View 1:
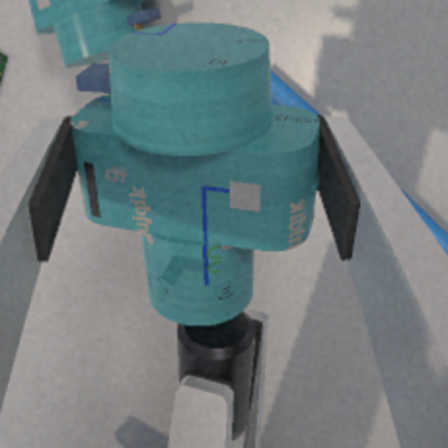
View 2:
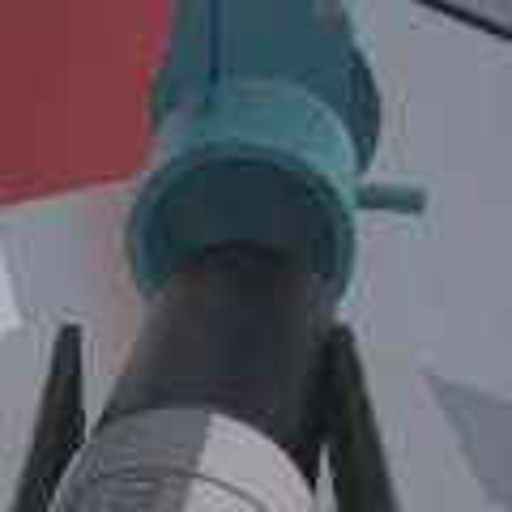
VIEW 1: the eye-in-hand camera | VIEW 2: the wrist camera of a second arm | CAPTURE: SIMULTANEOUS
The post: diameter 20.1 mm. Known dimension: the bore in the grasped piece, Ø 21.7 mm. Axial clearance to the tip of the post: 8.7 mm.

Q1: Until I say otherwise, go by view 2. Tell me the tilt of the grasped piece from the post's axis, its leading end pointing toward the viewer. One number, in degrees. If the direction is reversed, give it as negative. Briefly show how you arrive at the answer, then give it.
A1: Leading end at [239, 248]
50 mm back along its center line: [265, 109]
If it were straight, that would be at [281, 128]
The difference has a component of 13.6 px toward the viewer
At about 6.55 px/mm, that's 13.6 / 6.55 = 2.1 mm
Its tail end leans asin(2.1 / 50) = 2° that way, so its leading end points away from the viewer
So: -2
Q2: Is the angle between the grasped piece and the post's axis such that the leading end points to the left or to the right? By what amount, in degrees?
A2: Right, 4 degrees
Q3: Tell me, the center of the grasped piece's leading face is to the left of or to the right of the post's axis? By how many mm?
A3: Left, 3.2 mm
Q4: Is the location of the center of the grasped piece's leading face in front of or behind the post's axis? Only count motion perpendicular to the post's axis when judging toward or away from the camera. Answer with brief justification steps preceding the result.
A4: View 2: leading end at [239, 248], post at [247, 320]
View 1: leading end at [200, 290], post at [216, 324]
Let g be the gap along the axis, d the offset away from view 2's camera, and s the offset to the right in view 2
s ≈ -3.2 mm
In view 2 it looks 7.5 mm out along the axis: 0.42 g - 0.91 d - 0.02 s = 7.5
In view 1 it looks 8.4 mm out along the axis: 0.68 g - 0.03 d - 0.73 s = 8.4
Solving: g = 8.7 mm, d = -4.1 mm
So: In front
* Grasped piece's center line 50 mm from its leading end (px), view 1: [191, 103]
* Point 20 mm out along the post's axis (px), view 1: [217, 266]
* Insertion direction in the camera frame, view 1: [0.01, 0.87, 0.49]
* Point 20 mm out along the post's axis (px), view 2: [266, 254]
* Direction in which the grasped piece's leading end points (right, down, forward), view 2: [-0.10, 0.49, -0.87]
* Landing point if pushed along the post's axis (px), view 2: [229, 277]
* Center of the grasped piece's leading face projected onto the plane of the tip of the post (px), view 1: [200, 315]
